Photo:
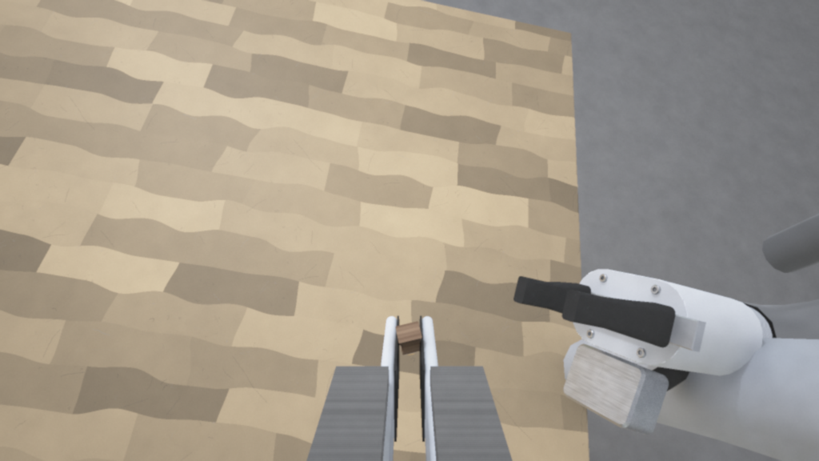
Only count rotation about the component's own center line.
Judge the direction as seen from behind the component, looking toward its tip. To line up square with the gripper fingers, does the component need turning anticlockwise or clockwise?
clockwise

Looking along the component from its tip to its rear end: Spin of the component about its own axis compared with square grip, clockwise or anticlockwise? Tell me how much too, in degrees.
clockwise, 13°
